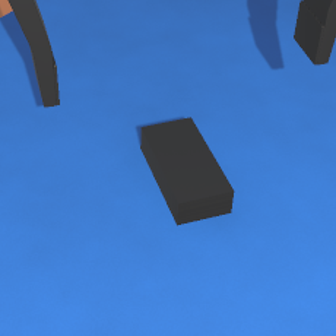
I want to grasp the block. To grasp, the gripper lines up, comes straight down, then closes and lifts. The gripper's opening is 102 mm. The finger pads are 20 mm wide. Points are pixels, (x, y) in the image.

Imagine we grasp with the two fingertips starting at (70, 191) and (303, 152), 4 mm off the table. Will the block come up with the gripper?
Yes
